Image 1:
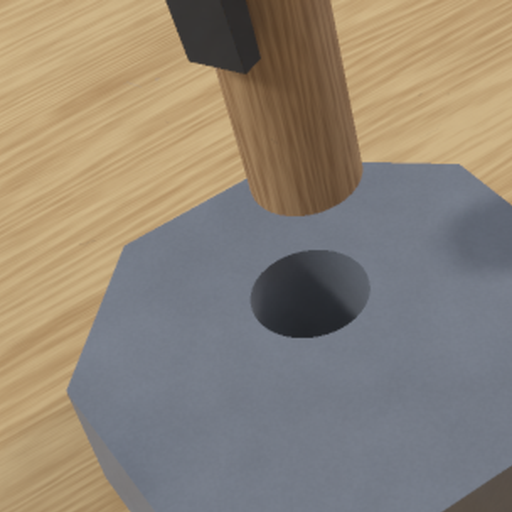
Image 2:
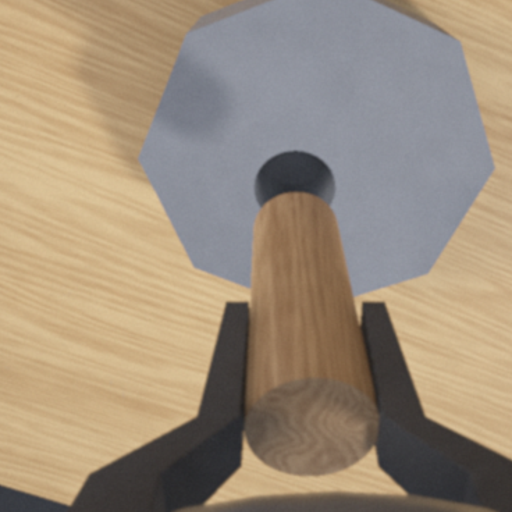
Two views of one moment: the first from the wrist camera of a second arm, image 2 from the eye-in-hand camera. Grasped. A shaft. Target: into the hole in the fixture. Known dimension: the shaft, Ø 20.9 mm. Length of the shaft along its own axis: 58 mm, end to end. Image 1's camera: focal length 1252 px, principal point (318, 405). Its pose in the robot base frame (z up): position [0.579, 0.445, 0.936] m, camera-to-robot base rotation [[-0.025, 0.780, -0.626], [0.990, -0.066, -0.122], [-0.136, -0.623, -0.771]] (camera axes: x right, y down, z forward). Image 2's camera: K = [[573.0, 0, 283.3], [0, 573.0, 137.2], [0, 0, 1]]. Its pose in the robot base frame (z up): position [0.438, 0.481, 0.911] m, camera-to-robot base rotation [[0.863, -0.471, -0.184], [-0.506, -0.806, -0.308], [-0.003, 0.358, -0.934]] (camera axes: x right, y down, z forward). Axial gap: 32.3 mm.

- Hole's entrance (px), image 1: (309, 292)
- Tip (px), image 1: (306, 176)
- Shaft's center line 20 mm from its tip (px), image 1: (284, 87)
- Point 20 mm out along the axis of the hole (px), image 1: (295, 220)
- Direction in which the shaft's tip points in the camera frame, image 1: [0.17, 0.61, 0.77]
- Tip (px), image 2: (295, 229)
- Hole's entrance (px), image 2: (294, 188)
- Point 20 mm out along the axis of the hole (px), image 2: (295, 221)
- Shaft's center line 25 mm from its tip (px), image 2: (301, 294)
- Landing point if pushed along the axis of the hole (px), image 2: (294, 175)
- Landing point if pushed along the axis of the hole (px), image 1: (328, 298)
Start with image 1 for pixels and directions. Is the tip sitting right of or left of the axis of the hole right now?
Right
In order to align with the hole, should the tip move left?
Yes
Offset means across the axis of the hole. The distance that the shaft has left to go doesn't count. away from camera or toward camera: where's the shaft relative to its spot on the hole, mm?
toward camera, 2.6 mm
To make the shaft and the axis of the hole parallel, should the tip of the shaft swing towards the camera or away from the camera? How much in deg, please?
0 degrees
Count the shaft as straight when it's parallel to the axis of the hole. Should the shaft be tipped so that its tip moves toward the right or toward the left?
Its tip should move toward the left.
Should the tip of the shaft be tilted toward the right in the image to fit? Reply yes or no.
no
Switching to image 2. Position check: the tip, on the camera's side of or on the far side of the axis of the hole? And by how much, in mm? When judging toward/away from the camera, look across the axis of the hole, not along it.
4.4 mm to the camera's side
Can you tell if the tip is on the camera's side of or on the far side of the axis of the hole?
Camera's side
